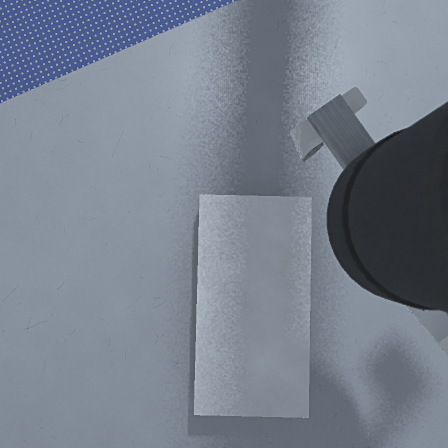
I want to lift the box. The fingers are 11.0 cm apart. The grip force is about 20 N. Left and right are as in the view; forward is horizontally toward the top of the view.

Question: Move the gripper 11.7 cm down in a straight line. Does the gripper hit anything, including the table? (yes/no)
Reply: no
